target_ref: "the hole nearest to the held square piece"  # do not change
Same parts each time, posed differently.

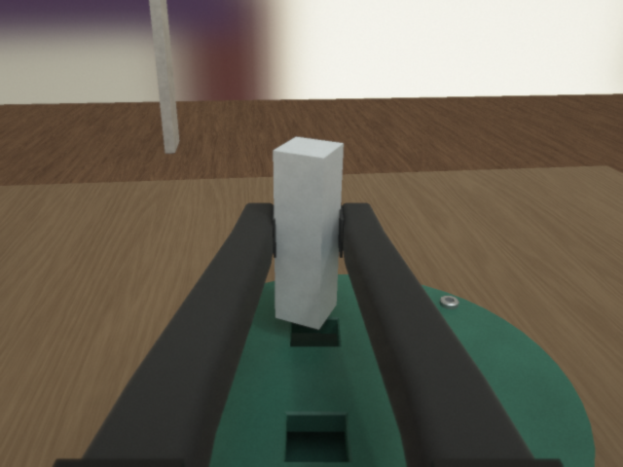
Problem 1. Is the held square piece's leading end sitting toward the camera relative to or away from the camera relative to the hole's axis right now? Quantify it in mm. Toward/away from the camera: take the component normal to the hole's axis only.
0 mm
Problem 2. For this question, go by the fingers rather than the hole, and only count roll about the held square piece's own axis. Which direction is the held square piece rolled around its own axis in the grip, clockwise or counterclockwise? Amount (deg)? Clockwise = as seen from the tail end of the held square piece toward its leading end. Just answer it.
clockwise, 24 degrees
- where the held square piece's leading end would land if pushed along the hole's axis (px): (306, 331)

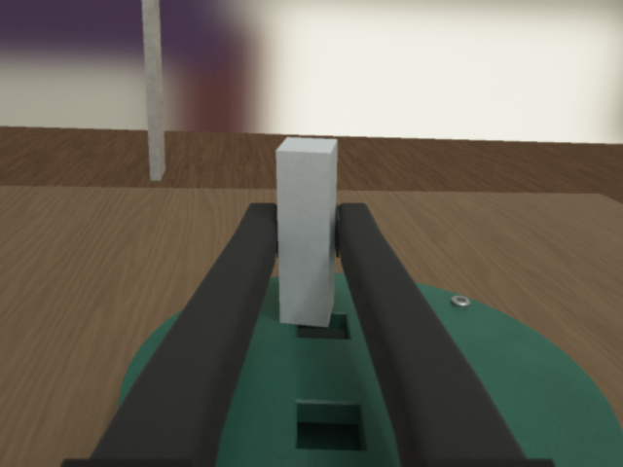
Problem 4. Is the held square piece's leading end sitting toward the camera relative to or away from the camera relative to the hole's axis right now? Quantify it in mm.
away, 5 mm
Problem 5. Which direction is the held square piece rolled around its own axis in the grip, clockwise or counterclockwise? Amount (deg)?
clockwise, 10 degrees
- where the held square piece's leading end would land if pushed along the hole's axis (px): (307, 314)

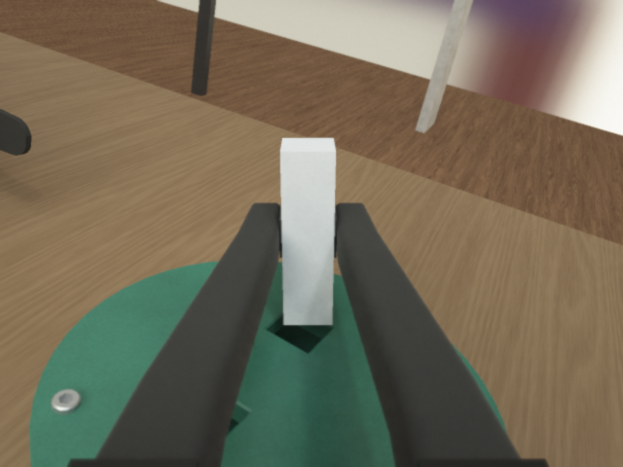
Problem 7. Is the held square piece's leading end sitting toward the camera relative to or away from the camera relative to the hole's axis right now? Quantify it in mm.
away, 4 mm
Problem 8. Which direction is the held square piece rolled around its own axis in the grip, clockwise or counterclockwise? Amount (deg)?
0 degrees
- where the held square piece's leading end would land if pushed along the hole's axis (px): (305, 322)

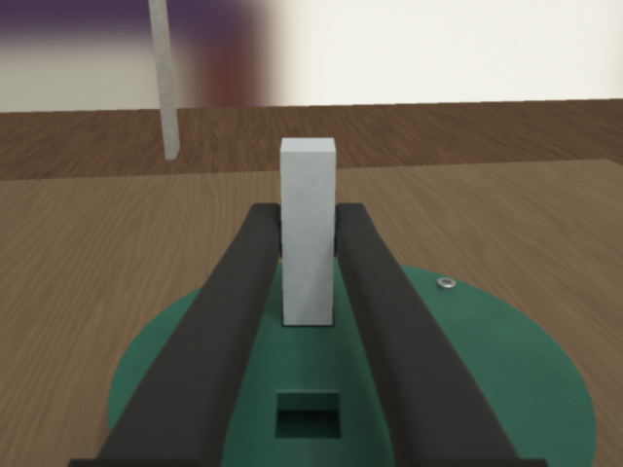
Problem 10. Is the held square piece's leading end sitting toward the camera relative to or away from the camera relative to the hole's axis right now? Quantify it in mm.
0 mm
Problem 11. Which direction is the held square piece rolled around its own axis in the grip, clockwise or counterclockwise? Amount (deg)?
0 degrees
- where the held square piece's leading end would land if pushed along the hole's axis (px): (308, 312)

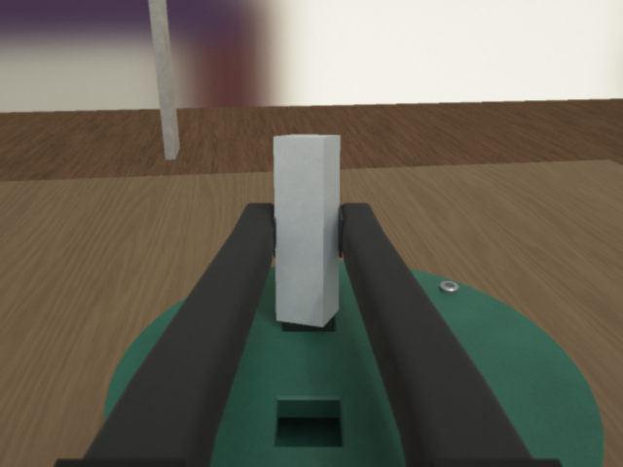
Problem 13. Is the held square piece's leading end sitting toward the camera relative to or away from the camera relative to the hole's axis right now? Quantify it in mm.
toward, 2 mm
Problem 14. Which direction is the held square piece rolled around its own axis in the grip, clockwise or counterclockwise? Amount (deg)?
clockwise, 21 degrees
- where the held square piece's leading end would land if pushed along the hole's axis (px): (308, 320)

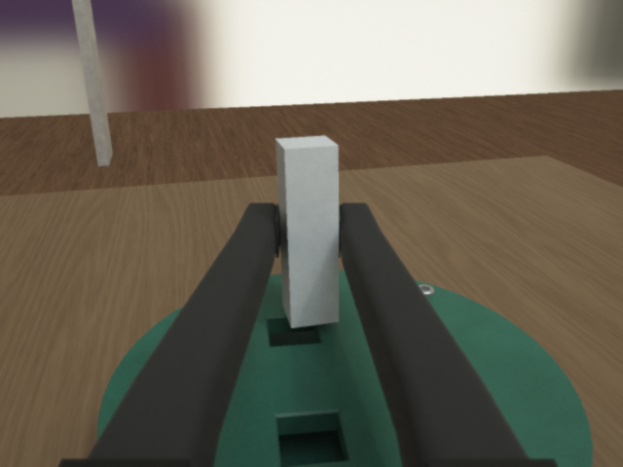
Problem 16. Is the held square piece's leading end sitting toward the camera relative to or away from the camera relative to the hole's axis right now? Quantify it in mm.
away, 3 mm
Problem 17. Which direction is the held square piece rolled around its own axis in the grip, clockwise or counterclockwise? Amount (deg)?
counterclockwise, 12 degrees
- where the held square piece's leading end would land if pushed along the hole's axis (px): (310, 323)

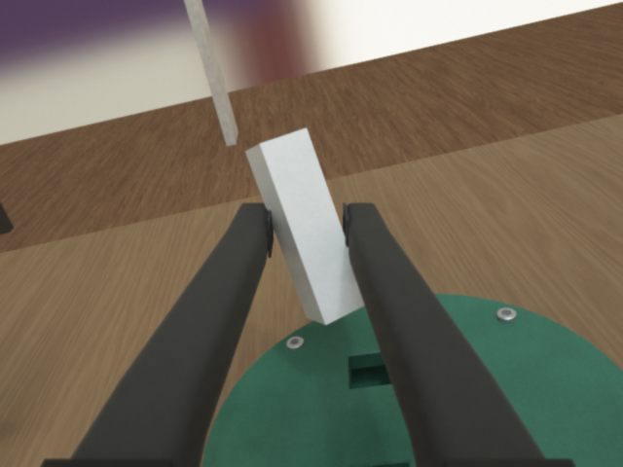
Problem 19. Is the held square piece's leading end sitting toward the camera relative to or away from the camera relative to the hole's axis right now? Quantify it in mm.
toward, 3 mm
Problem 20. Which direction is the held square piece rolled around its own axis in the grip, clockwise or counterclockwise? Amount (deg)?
counterclockwise, 23 degrees
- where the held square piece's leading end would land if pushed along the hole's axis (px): (352, 378)

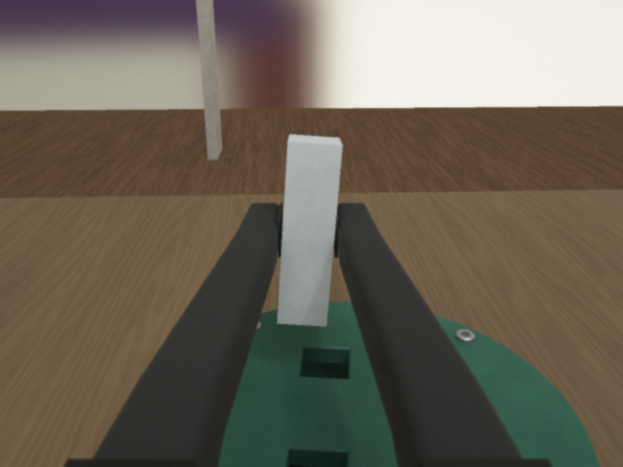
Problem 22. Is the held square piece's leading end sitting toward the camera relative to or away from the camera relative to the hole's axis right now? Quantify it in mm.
0 mm
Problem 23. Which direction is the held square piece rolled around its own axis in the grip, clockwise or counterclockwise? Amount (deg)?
0 degrees
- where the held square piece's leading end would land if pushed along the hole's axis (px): (302, 361)
